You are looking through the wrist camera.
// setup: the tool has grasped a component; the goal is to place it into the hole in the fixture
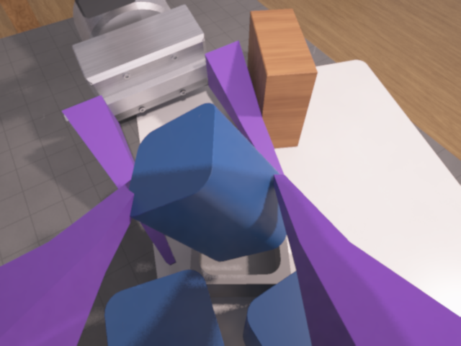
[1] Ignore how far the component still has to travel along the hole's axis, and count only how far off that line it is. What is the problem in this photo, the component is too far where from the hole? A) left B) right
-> B
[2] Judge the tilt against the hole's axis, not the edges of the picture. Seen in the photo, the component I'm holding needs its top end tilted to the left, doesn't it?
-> No
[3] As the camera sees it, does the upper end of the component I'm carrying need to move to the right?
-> Yes
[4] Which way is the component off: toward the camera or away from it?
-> Away from the camera, 1 mm.
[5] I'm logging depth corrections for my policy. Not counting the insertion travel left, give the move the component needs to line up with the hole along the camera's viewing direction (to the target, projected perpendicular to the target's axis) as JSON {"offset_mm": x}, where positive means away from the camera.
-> {"offset_mm": -1}
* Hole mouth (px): [239, 235]
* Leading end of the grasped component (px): [245, 214]
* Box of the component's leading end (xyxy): [209, 166, 289, 265]
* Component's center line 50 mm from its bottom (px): [176, 162]
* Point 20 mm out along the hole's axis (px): [240, 219]
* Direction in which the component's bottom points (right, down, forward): [0.56, 0.49, 0.67]
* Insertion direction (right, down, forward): [0.00, 0.56, 0.83]
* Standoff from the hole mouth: 23 mm
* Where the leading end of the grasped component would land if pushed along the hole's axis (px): [244, 234]
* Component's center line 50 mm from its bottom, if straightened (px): [251, 151]
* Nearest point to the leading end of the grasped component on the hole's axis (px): [240, 216]
